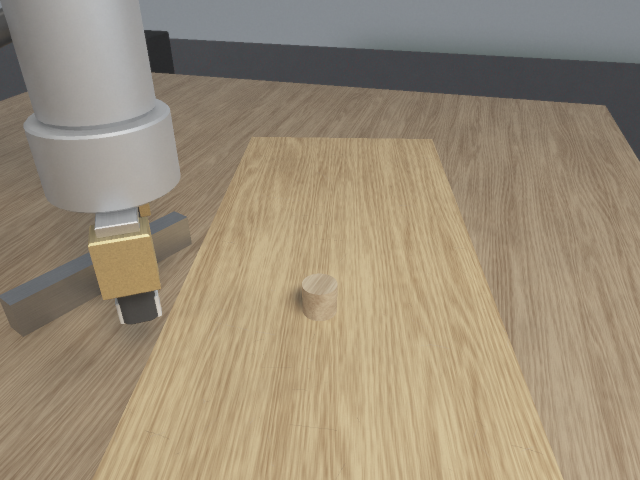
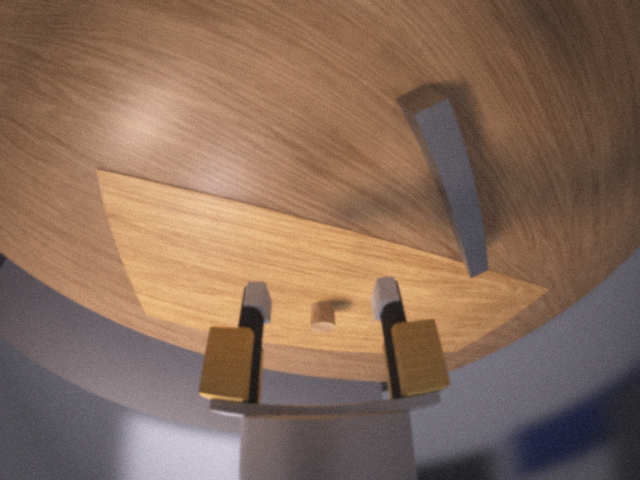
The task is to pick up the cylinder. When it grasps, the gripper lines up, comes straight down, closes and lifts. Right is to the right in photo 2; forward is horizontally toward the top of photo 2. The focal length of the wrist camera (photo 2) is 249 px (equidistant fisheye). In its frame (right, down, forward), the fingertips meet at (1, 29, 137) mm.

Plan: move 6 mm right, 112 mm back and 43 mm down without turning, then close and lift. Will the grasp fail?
No.

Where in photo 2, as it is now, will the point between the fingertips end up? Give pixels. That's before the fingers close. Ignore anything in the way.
(325, 313)
